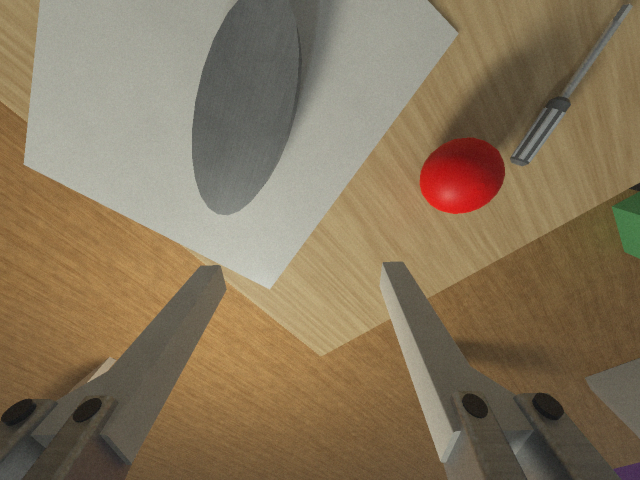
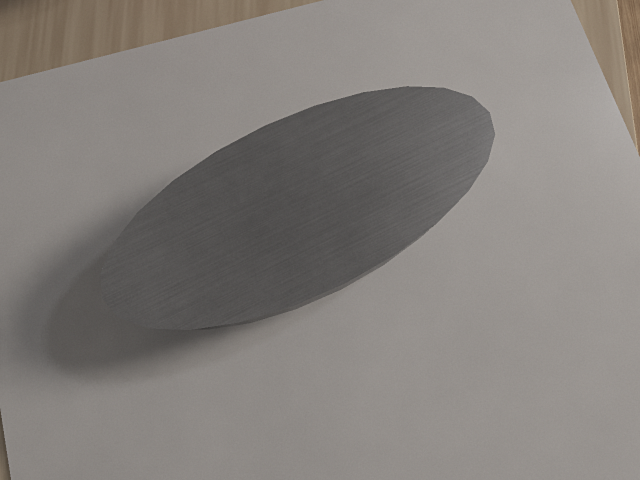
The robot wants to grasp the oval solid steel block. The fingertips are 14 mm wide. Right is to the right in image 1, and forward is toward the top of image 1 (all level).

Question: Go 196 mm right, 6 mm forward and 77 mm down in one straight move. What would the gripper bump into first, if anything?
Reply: Nothing
